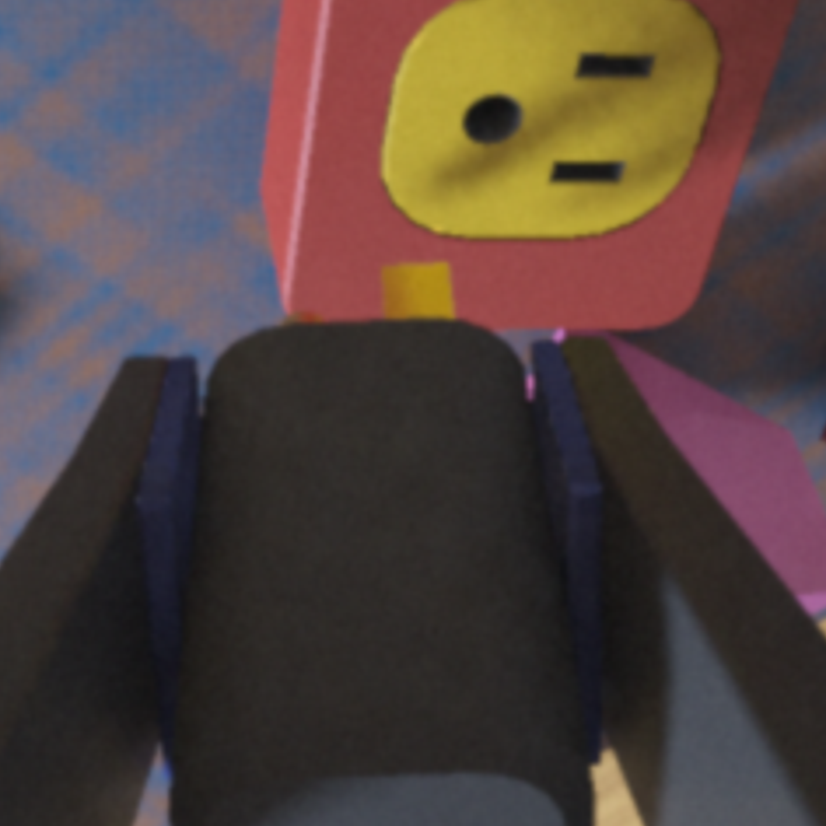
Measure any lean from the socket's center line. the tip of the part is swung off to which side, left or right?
right

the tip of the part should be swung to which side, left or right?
left

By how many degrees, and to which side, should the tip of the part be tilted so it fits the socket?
6° to the left

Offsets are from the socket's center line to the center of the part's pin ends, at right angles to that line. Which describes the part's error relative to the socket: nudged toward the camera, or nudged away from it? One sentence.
It's nudged away from the camera.

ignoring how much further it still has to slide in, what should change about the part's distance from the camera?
make it closer

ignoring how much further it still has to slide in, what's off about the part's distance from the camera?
it's too far

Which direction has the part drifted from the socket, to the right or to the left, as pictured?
It has drifted to the left.

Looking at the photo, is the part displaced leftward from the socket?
Yes

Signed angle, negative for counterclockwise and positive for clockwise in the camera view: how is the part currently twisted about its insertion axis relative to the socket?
-10°

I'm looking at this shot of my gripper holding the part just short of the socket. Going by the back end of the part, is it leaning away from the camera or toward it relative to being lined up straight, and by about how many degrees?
Toward the camera, 8°

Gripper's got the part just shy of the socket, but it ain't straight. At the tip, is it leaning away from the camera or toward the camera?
Away

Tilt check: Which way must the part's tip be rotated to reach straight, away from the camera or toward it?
The tip must be rotated 8° toward the camera.
